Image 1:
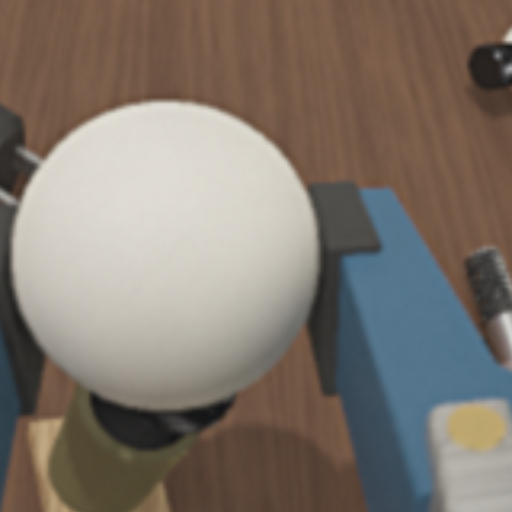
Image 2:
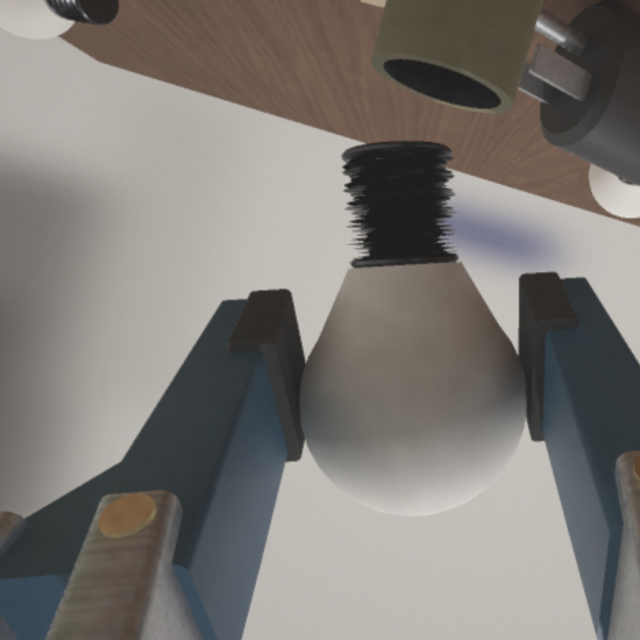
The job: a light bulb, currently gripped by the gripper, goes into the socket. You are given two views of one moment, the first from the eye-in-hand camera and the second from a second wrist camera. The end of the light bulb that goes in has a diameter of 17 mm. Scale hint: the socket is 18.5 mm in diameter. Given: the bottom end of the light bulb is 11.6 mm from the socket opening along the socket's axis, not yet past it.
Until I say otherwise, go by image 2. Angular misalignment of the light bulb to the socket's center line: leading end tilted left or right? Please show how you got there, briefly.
Leading end at (396, 150)
50 mm back along its center line: (420, 475)
If it were straight, that would be at (312, 467)
The difference has a component of 106.5 px right
At about 6.45 px/mm, that's 106.5 / 6.45 = 16.5 mm
Its rear end leans asin(16.5 / 50) = 19° that way, so its leading end points left
=> left
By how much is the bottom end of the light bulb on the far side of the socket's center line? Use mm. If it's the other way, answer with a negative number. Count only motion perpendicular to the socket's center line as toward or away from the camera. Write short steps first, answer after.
Image 2: leading end at (396, 150), socket at (442, 85)
Image 1: leading end at (185, 385), socket at (143, 398)
Let g be the gap along the axis, d the offset away from image 2's camera, and s the offset to the right in image 2
s ≈ -4.0 mm
In image 2 it looks 10.8 mm out along the axis: 0.97 g + 0.25 d + 0.01 s = 10.8
In image 1 it looks 5.1 mm out along the axis: 0.44 g + 0.81 d - 0.39 s = 5.1
Solving: g = 11.7 mm, d = -2.0 mm
=> -2.0
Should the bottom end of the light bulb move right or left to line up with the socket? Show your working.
Leading end at (396, 150), socket at (442, 85)
Gap along the axis ≈ 11.6 mm
Pushed straight in, it lands at (417, 73)
Its miss has a component of 27.3 px left
Scale that way ≈ 6.8 px/mm
Offset = 27.3 / 6.8 = 4.0 mm
=> right
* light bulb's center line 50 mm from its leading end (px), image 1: (156, 192)
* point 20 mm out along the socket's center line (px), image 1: (175, 347)
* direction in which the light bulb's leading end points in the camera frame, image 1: [-0.02, 0.53, 0.85]
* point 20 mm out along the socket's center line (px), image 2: (407, 213)
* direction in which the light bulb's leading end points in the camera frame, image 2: [-0.06, -0.99, -0.10]
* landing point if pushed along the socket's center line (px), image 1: (166, 412)
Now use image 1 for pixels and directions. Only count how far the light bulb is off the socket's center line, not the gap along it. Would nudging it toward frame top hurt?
No
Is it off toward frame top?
No
